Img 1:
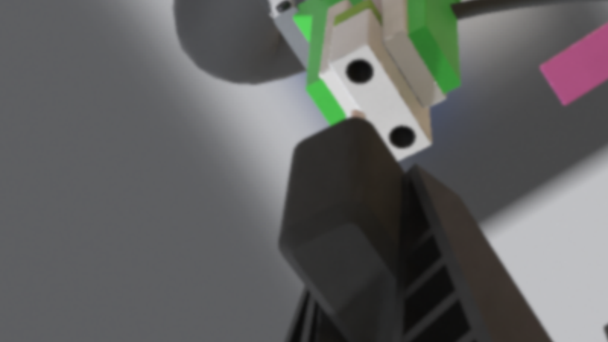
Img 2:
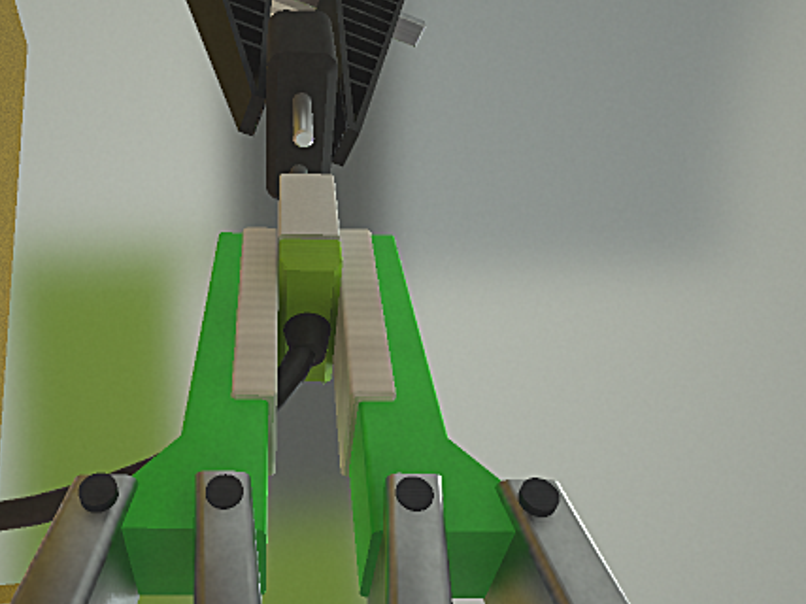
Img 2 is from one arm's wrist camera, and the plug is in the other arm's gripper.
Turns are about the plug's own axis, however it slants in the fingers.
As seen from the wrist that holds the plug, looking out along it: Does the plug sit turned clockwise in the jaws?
yes

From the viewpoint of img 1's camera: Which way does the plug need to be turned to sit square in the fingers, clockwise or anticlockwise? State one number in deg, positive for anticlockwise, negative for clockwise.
20

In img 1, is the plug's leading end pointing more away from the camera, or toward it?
away
